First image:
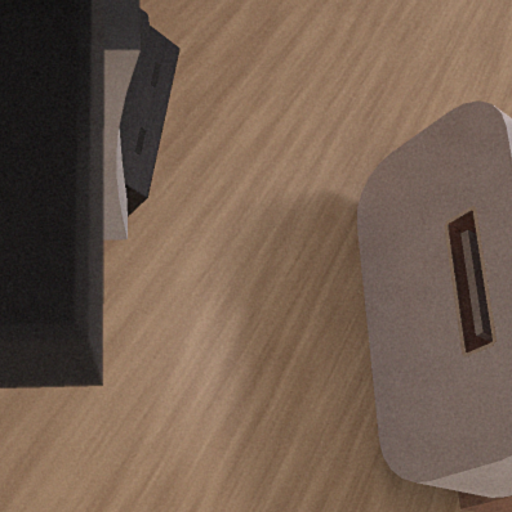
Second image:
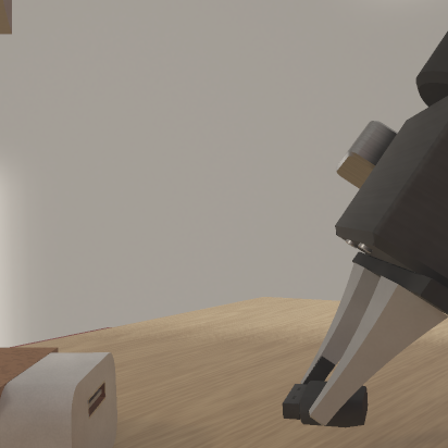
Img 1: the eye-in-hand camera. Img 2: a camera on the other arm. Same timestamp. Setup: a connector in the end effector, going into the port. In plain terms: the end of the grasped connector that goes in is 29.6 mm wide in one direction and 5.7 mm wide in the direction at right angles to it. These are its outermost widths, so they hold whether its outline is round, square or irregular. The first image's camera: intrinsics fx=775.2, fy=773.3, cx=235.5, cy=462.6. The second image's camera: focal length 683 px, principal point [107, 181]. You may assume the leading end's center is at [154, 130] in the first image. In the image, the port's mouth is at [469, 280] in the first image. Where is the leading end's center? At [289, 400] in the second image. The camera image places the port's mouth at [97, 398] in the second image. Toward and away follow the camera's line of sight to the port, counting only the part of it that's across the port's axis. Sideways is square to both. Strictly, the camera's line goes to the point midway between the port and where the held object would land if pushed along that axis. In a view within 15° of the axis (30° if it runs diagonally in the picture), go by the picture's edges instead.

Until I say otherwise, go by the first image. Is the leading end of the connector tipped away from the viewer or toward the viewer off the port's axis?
toward
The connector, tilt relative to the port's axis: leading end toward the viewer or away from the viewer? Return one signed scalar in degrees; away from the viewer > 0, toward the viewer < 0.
-9
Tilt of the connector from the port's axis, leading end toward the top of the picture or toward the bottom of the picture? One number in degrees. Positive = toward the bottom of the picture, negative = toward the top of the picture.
9
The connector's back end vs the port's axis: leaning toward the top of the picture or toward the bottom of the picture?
up
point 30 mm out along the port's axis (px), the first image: [370, 233]
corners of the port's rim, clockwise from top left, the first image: [447, 224], [472, 209], [493, 342], [465, 353]
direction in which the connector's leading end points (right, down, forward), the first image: [0.78, 0.34, 0.53]
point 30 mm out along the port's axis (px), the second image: [169, 399]
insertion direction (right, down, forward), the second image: [-0.98, 0.05, 0.20]
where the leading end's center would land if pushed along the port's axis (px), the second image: [97, 398]
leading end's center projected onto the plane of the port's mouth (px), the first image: [470, 281]
